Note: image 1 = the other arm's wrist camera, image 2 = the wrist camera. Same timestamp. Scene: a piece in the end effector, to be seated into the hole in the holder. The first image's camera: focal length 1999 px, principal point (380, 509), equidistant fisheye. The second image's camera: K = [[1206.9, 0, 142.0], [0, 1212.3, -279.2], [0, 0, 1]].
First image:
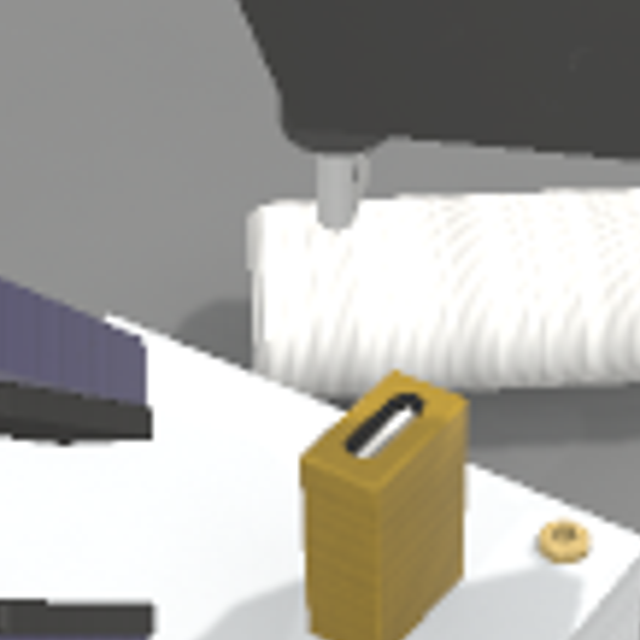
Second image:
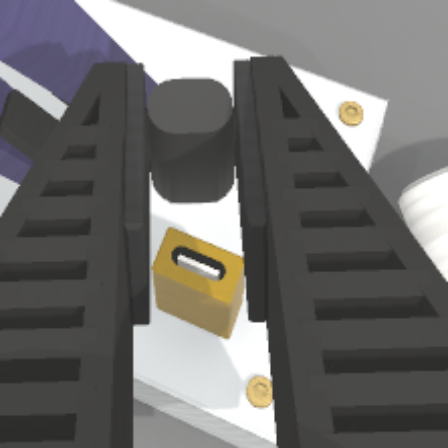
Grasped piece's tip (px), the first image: (343, 200)
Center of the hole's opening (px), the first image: (384, 424)
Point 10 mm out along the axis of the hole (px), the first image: (383, 318)
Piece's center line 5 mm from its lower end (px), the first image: (343, 139)
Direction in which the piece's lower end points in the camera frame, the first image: [0.00, 0.75, 0.67]
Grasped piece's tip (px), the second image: (193, 195)
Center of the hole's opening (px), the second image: (198, 263)
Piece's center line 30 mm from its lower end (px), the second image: (190, 105)
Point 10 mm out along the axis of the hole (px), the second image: (197, 239)
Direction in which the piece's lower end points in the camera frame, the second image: [0.05, 0.66, 0.75]
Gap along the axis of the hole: 20.1 mm
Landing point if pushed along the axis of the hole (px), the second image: (195, 245)
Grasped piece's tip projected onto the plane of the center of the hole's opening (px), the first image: (349, 423)
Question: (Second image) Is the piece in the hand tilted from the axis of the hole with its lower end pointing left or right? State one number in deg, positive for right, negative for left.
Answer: 0.1
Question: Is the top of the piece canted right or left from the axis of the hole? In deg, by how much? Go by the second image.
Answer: Left, 0.1°
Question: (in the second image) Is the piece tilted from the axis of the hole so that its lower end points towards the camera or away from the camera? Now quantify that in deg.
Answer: Away, 0.8°
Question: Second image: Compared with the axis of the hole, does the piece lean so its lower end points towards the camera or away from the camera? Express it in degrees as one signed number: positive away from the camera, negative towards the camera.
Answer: 0.8
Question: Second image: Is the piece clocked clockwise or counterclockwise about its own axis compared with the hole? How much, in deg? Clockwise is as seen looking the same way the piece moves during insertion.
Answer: Counterclockwise, 24.1°
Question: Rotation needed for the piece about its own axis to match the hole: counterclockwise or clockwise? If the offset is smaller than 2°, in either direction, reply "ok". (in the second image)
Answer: Clockwise
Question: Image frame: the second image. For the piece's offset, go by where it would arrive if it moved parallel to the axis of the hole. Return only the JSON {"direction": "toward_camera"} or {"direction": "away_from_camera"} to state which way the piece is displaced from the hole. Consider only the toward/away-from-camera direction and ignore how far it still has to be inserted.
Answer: {"direction": "away_from_camera"}
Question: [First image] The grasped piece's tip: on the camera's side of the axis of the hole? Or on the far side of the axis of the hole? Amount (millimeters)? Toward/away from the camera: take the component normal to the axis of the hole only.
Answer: Far side, 0.3 mm
